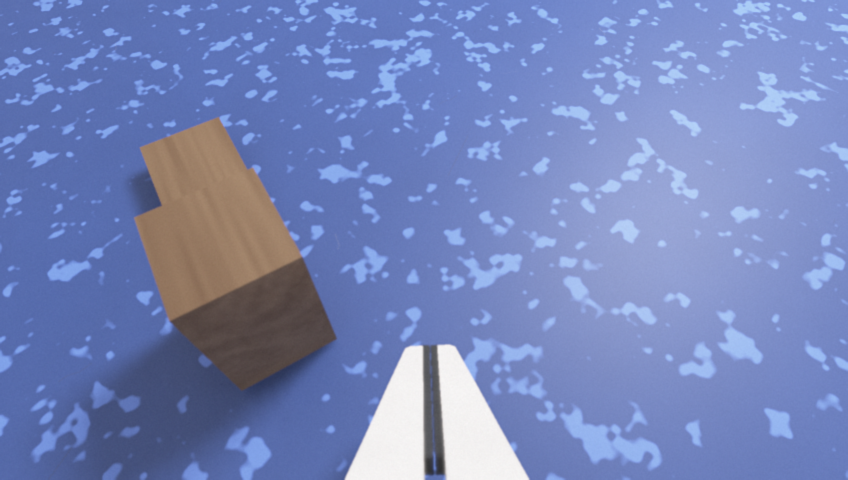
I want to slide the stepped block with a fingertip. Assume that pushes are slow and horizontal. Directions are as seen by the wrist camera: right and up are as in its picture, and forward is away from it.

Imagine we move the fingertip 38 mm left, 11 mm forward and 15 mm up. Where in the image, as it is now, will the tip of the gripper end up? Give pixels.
[294, 290]

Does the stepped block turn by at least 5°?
No.
